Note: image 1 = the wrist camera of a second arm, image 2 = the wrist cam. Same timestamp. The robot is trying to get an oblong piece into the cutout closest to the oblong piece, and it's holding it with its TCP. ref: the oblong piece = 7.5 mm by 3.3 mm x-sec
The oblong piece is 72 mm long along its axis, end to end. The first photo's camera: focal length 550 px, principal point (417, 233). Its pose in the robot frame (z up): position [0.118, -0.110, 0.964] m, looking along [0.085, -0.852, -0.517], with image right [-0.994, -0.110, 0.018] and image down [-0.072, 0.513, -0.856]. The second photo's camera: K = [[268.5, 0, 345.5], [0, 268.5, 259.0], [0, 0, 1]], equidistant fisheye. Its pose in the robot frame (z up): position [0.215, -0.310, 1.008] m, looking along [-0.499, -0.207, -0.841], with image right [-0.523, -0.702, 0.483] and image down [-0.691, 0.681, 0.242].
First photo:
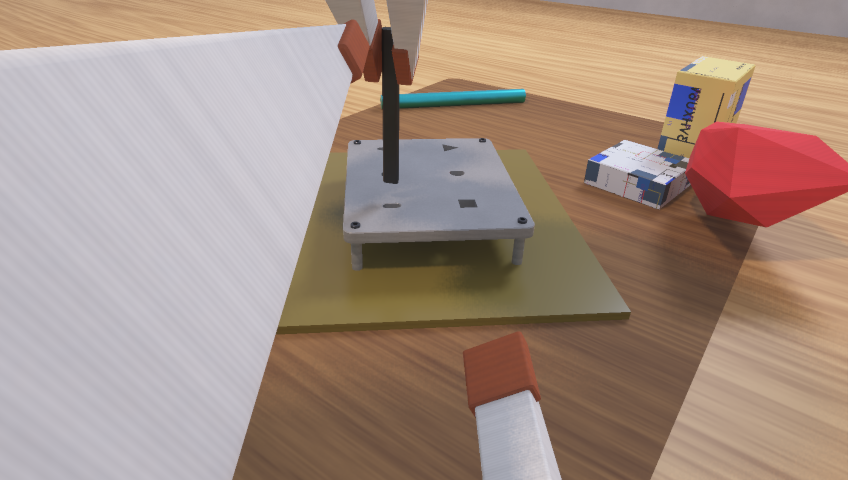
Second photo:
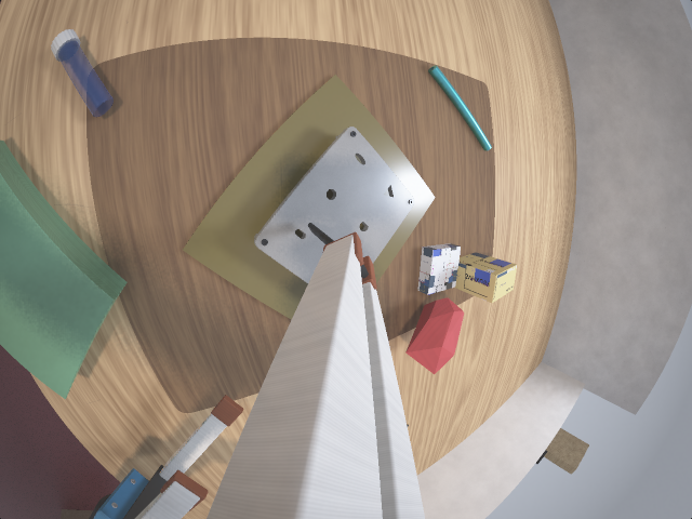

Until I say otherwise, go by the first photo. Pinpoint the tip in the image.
(390, 181)
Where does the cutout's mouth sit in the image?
(391, 205)
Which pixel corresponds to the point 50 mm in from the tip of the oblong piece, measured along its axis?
(390, 81)
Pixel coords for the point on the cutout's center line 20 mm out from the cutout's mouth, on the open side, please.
(391, 166)
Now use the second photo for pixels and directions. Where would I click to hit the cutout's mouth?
(300, 234)
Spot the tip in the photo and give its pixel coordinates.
(311, 227)
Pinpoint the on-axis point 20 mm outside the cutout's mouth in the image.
(311, 239)
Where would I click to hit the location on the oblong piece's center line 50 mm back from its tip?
(342, 253)
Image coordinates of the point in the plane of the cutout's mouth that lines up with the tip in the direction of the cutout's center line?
(306, 225)
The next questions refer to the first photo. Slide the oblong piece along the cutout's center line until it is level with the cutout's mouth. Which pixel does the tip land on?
(391, 198)
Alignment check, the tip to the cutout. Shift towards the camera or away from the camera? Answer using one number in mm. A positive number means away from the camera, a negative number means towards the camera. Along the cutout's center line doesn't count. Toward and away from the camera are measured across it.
-7
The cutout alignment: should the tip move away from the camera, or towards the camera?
Towards
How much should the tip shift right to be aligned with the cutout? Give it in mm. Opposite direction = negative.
0
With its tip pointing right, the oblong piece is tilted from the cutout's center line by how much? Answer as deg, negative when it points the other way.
0
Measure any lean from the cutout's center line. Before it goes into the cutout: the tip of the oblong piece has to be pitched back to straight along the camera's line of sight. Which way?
Toward the lens
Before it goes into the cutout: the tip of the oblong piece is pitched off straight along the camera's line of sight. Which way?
Away from the lens
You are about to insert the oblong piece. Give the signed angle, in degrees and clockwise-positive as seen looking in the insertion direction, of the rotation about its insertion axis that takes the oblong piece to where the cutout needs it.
-17°
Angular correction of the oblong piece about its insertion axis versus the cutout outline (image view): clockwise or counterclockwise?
counterclockwise
